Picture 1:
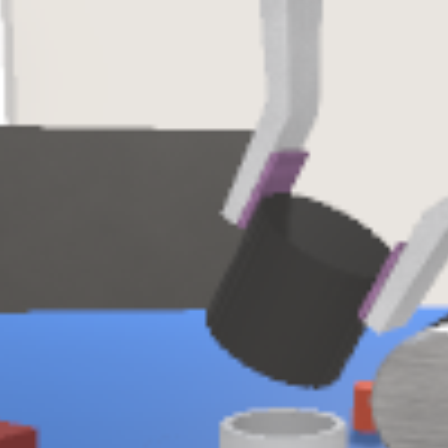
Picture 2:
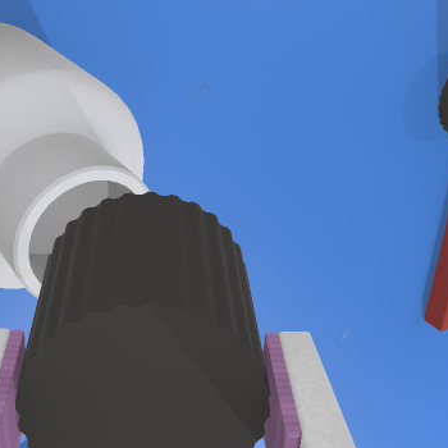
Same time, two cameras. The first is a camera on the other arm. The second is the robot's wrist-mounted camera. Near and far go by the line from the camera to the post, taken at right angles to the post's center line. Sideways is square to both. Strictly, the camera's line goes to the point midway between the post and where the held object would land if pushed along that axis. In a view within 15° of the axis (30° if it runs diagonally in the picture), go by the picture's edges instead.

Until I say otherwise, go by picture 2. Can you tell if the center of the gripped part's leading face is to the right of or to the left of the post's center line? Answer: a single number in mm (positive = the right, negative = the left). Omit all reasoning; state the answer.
+2.2
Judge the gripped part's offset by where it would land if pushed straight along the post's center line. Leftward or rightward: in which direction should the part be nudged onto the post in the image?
Leftward
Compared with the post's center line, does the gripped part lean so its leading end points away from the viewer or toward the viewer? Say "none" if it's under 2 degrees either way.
Away
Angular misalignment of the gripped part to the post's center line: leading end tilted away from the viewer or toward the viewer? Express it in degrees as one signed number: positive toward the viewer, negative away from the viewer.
-18
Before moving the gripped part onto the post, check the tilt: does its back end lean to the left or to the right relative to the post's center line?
Left
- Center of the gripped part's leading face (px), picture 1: [273, 344]
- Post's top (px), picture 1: [283, 423]
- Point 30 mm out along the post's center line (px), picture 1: [283, 295]
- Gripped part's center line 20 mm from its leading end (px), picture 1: [310, 272]
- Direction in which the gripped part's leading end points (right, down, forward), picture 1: [-0.47, 0.78, 0.40]
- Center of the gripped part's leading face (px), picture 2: [146, 280]
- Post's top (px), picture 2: [89, 239]
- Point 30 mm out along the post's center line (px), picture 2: [170, 326]
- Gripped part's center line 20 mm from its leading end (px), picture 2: [144, 358]
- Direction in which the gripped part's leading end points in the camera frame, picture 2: [-0.03, -0.41, 0.91]
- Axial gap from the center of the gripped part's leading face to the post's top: 18.8 mm
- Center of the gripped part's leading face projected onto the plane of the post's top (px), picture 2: [98, 231]
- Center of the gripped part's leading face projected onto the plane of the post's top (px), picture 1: [274, 423]
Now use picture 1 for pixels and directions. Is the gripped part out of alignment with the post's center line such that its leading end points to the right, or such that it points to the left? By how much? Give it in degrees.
Left, 24 degrees
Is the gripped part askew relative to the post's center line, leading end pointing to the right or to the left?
Left
